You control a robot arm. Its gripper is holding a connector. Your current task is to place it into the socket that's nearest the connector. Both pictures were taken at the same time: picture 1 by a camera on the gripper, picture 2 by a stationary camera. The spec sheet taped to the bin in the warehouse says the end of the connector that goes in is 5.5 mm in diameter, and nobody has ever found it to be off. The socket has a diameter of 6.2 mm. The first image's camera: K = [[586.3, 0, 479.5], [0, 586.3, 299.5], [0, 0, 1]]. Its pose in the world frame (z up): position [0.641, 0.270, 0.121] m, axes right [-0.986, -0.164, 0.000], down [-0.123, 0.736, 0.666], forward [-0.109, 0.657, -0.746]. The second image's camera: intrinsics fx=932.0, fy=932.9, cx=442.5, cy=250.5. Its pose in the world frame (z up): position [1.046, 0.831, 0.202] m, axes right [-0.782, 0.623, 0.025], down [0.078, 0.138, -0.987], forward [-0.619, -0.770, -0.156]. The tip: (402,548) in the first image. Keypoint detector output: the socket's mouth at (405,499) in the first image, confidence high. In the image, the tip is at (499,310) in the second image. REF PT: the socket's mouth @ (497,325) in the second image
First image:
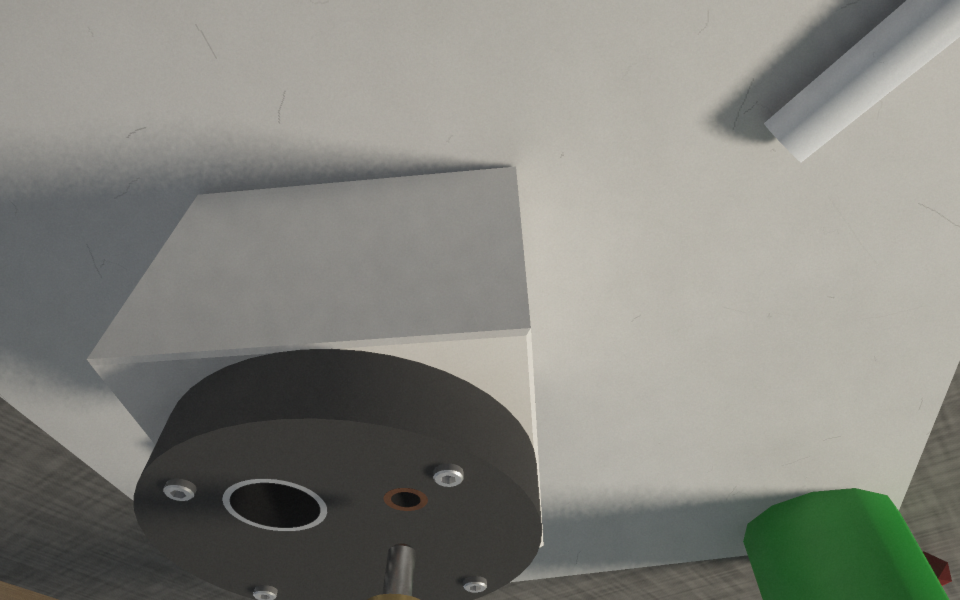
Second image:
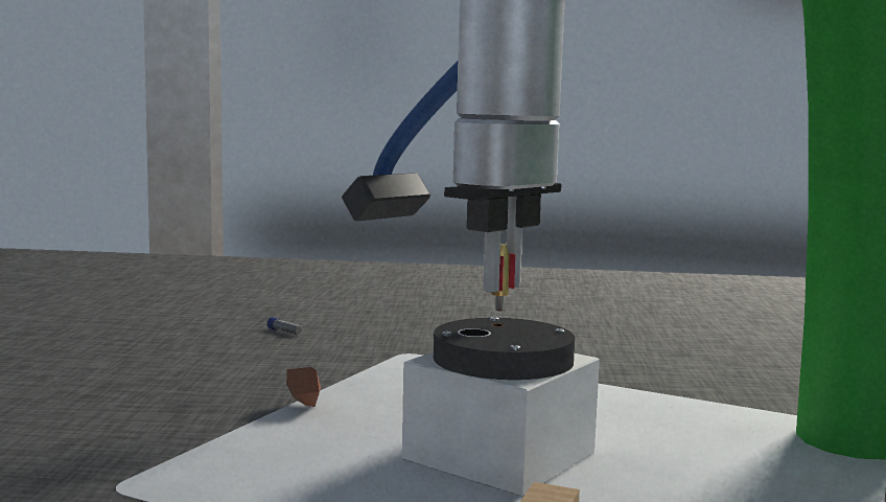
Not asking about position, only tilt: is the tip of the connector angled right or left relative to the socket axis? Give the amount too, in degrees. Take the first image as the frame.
right, 1°
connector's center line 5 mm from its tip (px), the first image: (399,573)
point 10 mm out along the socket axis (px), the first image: (400,546)
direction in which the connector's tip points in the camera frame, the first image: [0.01, -0.66, 0.75]
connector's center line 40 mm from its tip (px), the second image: (500,250)
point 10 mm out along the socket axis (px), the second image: (498,310)
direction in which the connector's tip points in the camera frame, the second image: [-0.01, 0.99, 0.16]
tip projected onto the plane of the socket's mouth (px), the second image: (498,325)
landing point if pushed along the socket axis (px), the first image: (407,500)
